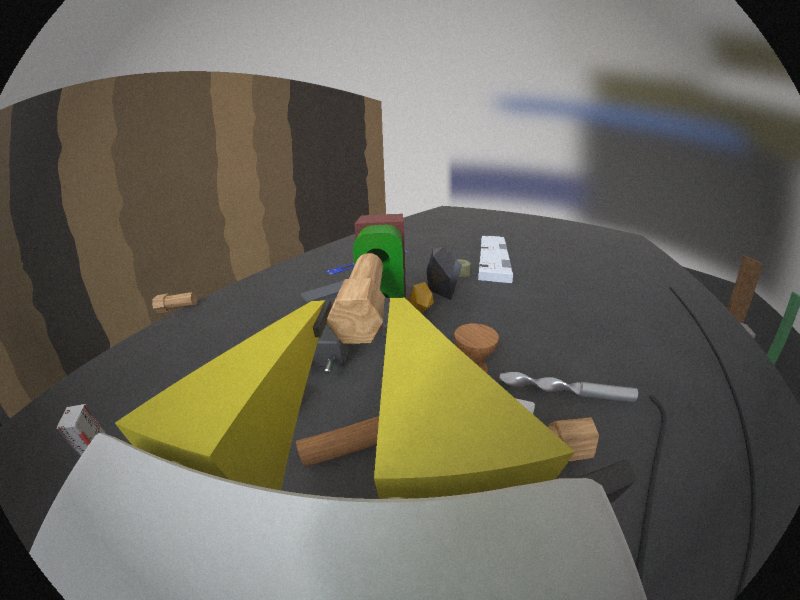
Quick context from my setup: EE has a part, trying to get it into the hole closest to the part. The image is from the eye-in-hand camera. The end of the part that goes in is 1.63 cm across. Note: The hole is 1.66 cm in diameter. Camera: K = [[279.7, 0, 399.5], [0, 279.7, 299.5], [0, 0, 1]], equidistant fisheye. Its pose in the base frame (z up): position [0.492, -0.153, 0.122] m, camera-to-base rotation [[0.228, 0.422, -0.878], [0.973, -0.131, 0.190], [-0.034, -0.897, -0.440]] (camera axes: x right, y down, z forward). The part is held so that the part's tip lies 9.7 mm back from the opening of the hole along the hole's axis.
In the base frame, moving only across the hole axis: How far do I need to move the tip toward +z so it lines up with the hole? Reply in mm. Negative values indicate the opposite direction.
0

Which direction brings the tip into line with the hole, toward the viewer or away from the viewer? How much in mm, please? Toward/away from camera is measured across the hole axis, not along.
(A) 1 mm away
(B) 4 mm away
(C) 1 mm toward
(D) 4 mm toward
C

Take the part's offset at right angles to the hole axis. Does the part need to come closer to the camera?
Yes.

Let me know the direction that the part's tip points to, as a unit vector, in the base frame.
[-0.98, 0.22, 0.00]

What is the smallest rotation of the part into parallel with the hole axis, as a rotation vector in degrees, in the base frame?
[0, 0, 0]

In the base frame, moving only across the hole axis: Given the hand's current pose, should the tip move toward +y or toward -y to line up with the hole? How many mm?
+y, 4 mm

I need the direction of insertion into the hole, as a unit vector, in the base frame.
[-0.98, 0.22, 0.00]

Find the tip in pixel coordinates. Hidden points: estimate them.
(369, 266)

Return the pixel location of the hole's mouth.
(376, 261)

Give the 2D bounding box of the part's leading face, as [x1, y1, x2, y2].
[355, 253, 382, 278]

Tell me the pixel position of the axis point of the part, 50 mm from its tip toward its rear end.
(358, 304)

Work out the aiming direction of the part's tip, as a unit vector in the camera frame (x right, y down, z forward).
[-0.01, -0.44, 0.90]

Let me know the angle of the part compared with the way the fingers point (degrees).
0°

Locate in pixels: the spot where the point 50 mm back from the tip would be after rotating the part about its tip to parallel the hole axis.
(358, 304)

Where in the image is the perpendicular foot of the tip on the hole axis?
(375, 266)

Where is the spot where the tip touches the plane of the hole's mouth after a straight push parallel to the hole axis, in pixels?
(370, 261)
